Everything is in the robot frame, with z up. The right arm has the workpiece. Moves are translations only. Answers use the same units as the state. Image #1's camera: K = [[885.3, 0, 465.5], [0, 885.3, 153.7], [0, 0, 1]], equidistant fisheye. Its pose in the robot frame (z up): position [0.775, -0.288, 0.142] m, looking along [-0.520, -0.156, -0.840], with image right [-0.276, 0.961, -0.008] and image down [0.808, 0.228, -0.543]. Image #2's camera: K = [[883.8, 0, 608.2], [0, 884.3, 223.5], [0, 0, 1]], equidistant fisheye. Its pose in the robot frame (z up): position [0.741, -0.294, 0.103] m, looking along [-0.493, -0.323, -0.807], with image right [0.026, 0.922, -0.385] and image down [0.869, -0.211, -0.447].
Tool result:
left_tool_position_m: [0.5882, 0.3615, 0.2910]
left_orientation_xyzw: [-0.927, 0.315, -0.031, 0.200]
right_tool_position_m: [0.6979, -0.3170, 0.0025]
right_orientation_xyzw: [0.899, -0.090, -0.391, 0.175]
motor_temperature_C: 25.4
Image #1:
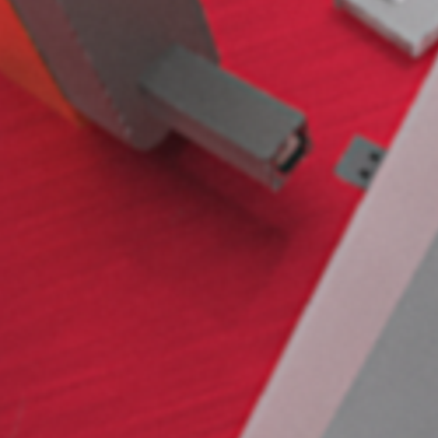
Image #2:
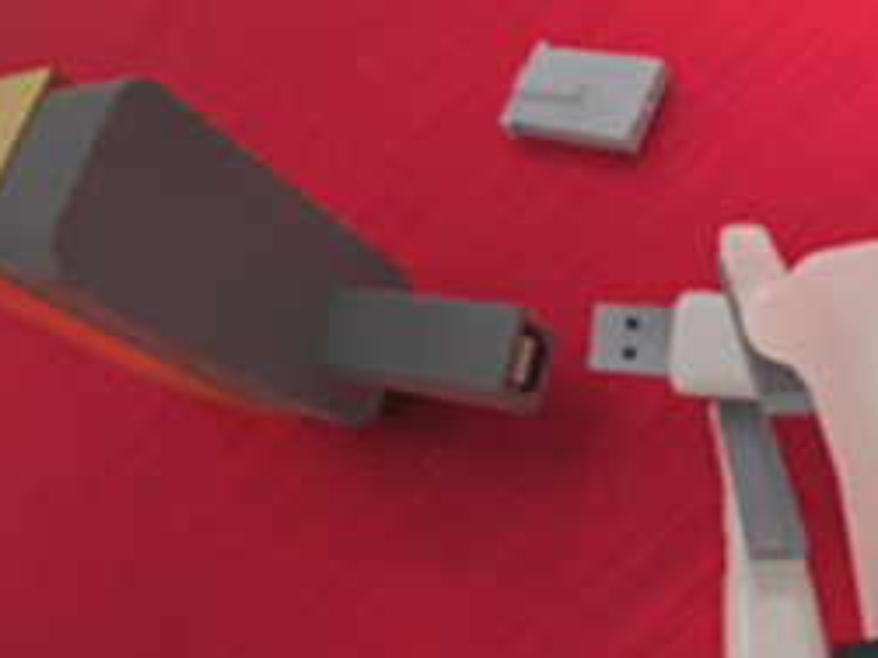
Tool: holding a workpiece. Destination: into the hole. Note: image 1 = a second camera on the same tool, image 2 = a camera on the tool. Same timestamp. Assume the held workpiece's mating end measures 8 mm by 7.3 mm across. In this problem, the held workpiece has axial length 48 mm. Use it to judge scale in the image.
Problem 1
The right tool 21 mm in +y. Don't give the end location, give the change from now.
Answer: [0.0000, 0.0210, 0.0000]
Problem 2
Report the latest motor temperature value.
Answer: 25.4 C
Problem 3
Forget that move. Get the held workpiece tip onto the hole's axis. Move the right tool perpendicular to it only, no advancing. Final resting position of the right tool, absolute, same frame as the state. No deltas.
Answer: [0.7013, -0.3180, -0.0003]
